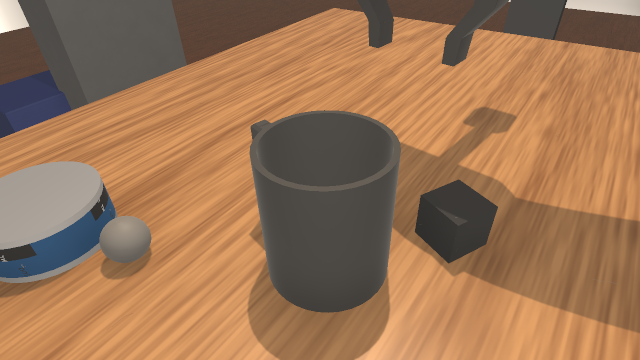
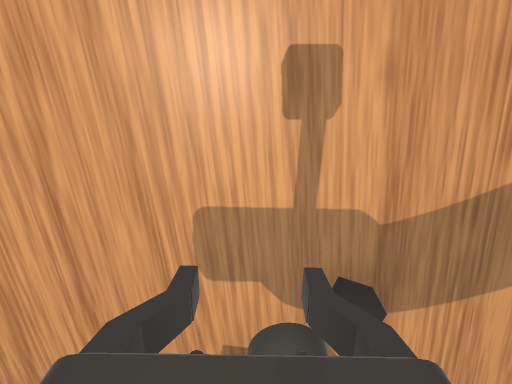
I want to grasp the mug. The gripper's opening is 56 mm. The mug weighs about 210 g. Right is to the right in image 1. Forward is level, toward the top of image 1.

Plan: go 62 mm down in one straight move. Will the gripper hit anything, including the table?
No.
